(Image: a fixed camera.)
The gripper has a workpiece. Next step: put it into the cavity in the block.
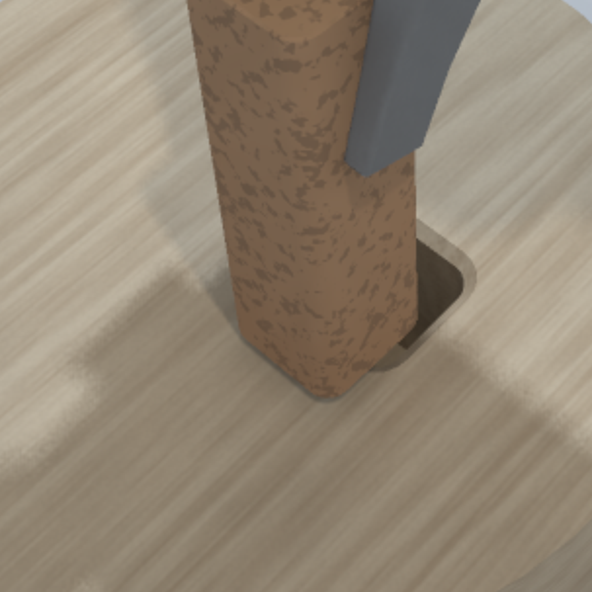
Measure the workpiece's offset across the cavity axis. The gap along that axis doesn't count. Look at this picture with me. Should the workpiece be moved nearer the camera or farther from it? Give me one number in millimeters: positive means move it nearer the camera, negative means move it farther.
-8 mm

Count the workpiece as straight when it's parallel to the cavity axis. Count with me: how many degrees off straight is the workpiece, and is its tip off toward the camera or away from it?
2.1 degrees, toward the camera.

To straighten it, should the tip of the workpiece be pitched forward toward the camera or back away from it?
The tip should be pitched back away from the camera.

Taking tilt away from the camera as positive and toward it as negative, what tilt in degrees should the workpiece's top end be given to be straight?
-2.1°

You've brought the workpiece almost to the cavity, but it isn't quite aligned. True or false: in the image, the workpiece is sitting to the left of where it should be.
True
